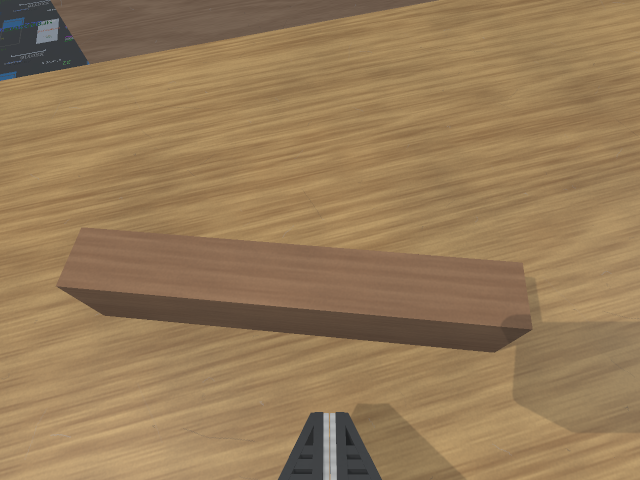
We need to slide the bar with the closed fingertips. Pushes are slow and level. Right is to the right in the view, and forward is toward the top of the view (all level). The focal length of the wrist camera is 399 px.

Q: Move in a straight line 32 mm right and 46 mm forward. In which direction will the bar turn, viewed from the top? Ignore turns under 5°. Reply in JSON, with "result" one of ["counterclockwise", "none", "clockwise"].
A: {"result": "counterclockwise"}

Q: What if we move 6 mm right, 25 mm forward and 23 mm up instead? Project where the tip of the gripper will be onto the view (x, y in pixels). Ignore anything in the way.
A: (350, 320)

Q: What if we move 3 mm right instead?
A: (339, 431)

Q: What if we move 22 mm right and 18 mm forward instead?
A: (403, 364)

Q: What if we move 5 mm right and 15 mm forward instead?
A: (345, 373)
